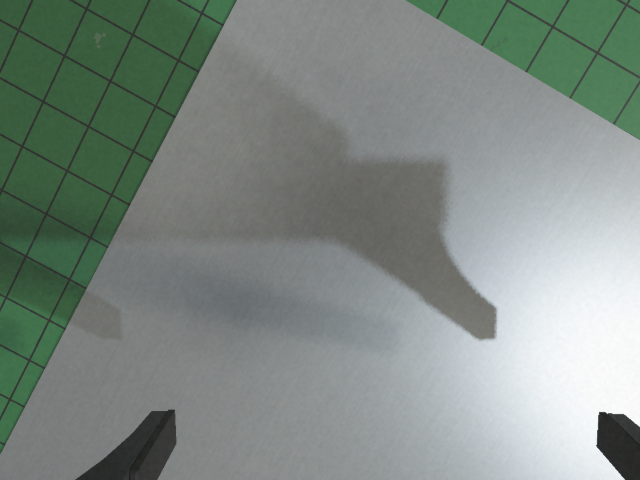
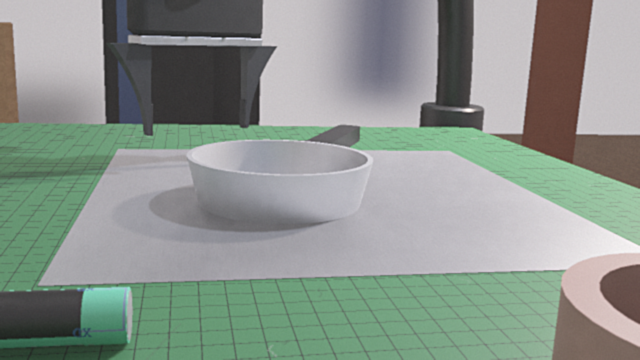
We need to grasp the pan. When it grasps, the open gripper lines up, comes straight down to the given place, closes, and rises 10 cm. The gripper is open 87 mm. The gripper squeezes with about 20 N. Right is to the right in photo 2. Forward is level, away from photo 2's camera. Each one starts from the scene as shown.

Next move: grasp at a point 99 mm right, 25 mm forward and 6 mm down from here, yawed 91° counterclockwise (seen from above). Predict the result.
It swings in the fingers, since they grip too far from its center of mass.

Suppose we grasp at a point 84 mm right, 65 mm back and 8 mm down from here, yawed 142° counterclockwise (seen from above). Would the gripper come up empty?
Yes

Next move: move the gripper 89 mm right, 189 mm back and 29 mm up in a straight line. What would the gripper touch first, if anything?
Nothing

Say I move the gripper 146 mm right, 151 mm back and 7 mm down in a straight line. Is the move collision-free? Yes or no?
No
